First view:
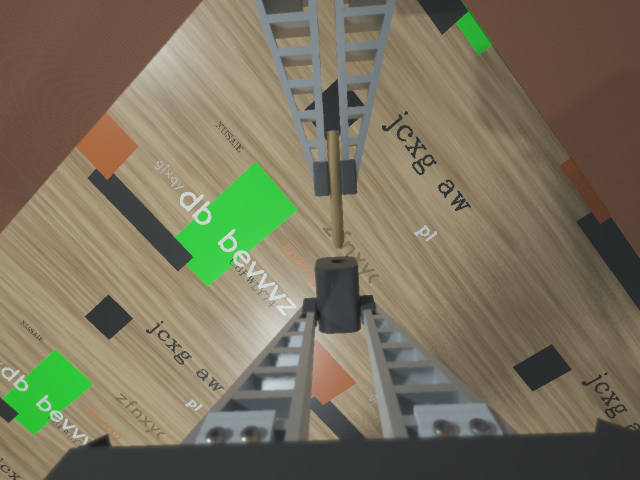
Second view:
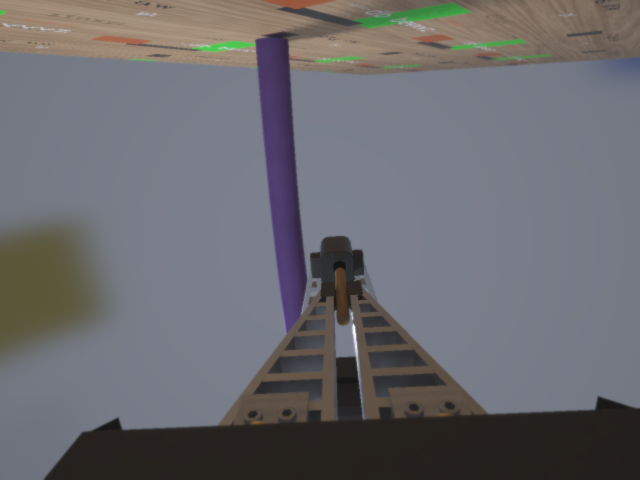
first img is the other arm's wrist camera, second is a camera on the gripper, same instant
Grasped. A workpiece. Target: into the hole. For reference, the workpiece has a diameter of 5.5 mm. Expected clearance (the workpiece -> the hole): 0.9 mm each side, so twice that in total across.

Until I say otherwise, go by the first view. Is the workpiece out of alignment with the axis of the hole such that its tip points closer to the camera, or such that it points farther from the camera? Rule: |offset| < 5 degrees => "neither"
neither

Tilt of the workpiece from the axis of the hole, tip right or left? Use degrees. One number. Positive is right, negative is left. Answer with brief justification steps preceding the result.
Tip at (338,247)
50 mm back along its center line: (332,137)
If it were straight, that would be at (332,137)
The difference has a component of 0.0 px left
At about 2.27 px/mm, that's 0.0 / 2.27 = 0.0 mm
Its rear end leans asin(0.0 / 50) = 0° that way
Answer: 0
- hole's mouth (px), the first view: (339,260)
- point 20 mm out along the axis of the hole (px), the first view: (337,218)
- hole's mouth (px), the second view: (339,267)
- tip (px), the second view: (340,270)
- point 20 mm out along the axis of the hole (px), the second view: (340,281)
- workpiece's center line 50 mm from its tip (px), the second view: (343,316)
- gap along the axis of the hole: 6.1 mm
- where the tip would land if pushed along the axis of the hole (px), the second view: (339,266)
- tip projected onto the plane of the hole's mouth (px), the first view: (339,260)

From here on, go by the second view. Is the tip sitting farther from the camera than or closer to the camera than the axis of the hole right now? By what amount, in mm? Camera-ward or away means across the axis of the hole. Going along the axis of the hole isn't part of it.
closer, 0.7 mm
